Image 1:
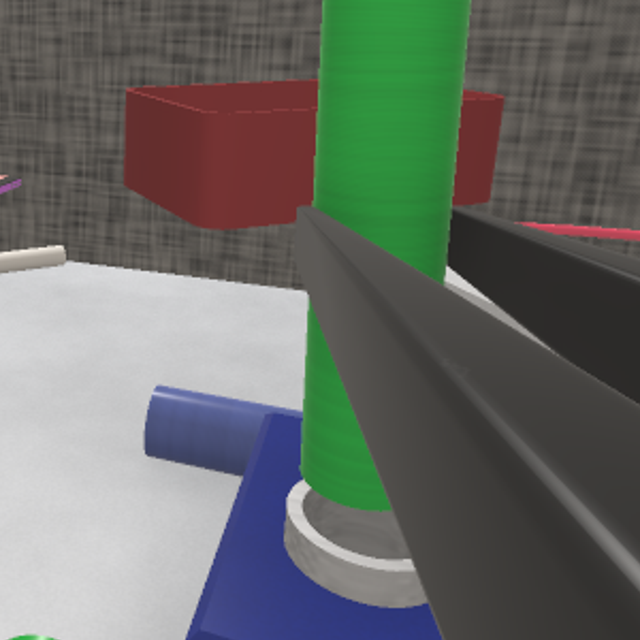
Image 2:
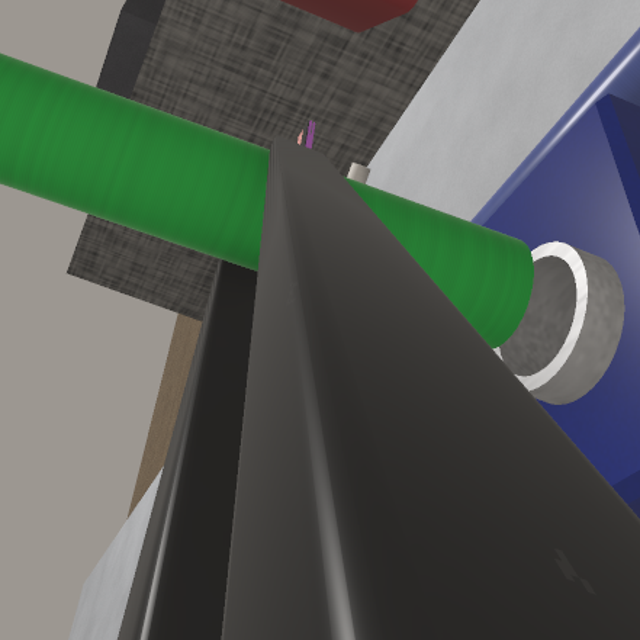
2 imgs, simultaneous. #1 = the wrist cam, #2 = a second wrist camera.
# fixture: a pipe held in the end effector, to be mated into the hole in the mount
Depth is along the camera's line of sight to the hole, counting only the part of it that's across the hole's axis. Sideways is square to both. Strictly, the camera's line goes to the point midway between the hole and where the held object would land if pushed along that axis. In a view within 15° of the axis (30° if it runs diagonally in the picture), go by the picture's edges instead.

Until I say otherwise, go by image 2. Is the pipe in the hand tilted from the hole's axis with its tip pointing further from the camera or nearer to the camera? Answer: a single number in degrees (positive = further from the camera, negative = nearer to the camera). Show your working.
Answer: Tip at (500, 293)
50 mm back along its center line: (202, 189)
If it were straight, that would be at (206, 181)
The difference has a component of 0.8 px further from the camera
At about 0.7 px/mm, that's 0.8 / 0.7 = 1.1 mm
Its rear end leans asin(1.1 / 50) = 1° that way, so its tip points nearer to the camera
Final answer: -1

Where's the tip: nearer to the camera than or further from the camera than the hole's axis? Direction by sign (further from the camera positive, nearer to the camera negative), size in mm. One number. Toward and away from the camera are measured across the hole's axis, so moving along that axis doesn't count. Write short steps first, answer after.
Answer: Image 2: tip at (500, 293), hole at (535, 314)
Image 1: tip at (361, 475), hole at (368, 516)
Let g be the gap along the axis, d the offset away from image 2's camera, and s the offset downward in image 2
s ≈ -1.2 mm
In image 2 it looks 5.8 mm out along the axis: 0.86 g + 0.52 d = 5.8
In image 1 it looks -1.7 mm across the axis (right is positive): -0.7 d - 0.71 s = -1.7
Solving: g = 4.5 mm, d = 3.6 mm
Final answer: 3.6

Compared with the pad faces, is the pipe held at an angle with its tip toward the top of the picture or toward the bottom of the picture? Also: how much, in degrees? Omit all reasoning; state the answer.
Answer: Up, 2 deg

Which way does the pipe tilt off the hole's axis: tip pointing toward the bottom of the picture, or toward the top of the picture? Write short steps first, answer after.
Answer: Tip at (500, 293)
50 mm back along its center line: (202, 189)
If it were straight, that would be at (206, 181)
The difference has a component of 8.8 px toward the bottom of the picture
At about 6.65 px/mm, that's 8.8 / 6.65 = 1.3 mm
Its rear end leans asin(1.3 / 50) = 1° that way, so its tip points toward the top of the picture
Final answer: Up
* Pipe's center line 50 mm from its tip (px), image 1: (383, 159)
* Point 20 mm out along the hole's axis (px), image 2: (419, 270)
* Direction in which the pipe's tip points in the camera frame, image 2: [0.94, 0.33, 0.11]
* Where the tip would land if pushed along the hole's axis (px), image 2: (525, 303)
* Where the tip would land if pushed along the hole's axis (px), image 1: (358, 501)

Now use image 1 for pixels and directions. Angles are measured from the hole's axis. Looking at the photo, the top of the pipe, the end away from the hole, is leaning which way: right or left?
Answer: left

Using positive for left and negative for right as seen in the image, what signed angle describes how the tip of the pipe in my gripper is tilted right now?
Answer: -2°
